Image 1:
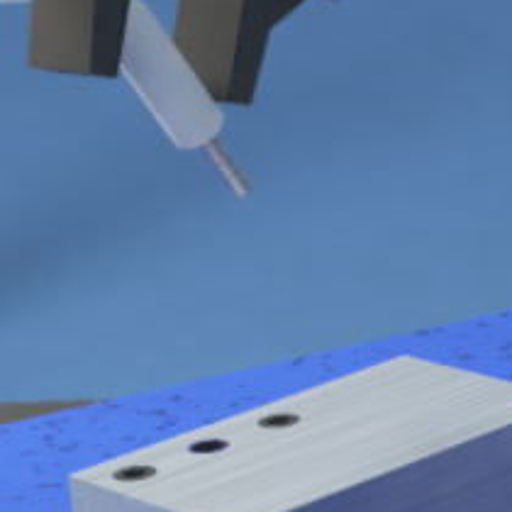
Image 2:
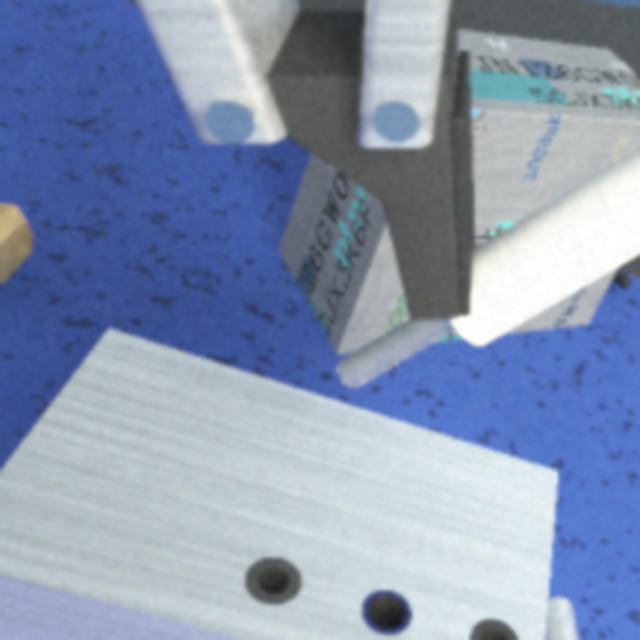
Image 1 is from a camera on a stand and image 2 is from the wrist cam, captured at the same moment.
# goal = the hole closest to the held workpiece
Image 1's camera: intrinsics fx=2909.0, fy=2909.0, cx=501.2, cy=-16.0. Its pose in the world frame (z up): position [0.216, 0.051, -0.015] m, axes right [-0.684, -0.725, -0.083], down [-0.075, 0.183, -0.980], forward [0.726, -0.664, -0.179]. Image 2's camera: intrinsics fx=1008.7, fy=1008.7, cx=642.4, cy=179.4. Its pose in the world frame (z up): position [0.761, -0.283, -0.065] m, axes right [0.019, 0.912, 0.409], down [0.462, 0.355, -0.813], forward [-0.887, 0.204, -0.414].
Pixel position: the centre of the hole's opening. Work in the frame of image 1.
(278, 420)
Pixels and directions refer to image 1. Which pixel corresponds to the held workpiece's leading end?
(244, 190)
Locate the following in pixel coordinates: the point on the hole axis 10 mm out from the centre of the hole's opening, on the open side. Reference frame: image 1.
(274, 372)
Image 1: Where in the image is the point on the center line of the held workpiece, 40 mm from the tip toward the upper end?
(141, 48)
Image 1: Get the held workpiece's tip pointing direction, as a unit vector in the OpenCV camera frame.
[0.43, 0.71, 0.56]
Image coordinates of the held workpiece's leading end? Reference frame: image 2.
(345, 375)
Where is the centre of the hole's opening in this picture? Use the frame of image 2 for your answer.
(273, 580)
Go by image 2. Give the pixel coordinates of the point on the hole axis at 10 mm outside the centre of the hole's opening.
(291, 535)
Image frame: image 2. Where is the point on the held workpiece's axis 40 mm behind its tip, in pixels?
(613, 216)
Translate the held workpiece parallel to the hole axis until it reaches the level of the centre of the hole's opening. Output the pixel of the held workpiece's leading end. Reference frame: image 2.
(254, 608)
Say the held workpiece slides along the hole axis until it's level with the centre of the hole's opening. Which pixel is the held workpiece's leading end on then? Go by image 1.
(266, 414)
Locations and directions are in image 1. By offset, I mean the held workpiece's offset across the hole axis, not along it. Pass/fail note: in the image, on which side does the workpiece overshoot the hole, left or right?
Left
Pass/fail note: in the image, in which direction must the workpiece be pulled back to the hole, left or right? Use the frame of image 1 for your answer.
Right
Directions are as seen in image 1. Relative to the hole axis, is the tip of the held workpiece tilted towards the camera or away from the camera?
Away
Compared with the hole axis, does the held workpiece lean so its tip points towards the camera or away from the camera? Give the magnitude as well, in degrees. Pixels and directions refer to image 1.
Away, 25 deg
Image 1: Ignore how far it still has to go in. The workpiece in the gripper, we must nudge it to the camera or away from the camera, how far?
To the camera, 4.9 mm.
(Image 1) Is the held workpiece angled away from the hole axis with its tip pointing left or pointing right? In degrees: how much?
Right, 24 deg
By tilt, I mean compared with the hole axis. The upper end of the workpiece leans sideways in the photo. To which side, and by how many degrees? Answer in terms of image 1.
Left, 24°
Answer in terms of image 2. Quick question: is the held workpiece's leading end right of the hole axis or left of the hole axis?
Left
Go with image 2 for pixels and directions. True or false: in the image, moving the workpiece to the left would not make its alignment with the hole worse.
False
